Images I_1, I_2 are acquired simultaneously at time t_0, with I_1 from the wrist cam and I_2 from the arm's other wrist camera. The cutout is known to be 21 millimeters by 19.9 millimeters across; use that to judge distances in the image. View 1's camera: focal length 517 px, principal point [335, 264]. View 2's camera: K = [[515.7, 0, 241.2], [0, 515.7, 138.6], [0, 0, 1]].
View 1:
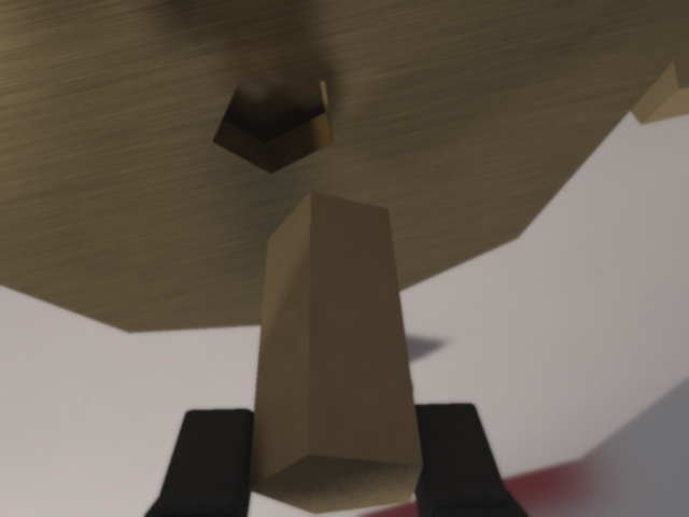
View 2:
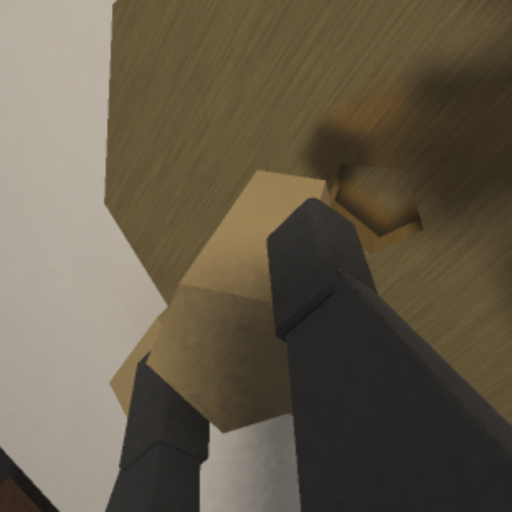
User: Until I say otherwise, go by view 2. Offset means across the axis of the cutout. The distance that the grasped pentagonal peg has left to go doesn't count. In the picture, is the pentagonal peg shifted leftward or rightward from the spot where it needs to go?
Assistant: It's shifted leftward.
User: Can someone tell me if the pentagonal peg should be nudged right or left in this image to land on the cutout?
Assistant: It should be nudged right.
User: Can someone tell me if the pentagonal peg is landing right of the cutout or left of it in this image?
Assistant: It's landing left of it.
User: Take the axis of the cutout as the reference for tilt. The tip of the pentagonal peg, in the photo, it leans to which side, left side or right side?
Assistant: left
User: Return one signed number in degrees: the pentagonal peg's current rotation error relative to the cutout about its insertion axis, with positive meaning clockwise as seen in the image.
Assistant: 7
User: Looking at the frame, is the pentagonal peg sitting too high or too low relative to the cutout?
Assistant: Too high
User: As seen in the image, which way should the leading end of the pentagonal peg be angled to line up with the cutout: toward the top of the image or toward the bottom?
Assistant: top
